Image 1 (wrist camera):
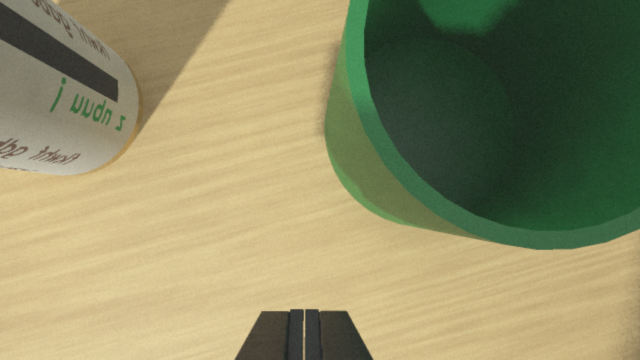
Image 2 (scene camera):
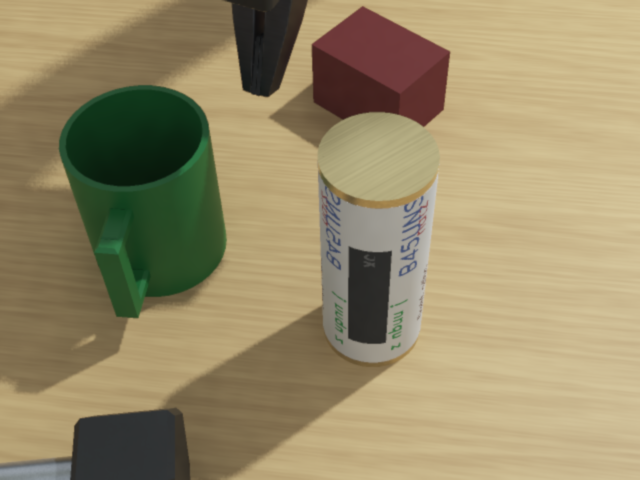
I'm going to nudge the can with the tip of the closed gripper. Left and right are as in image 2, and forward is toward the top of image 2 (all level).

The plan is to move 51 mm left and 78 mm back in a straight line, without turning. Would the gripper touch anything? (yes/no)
yes
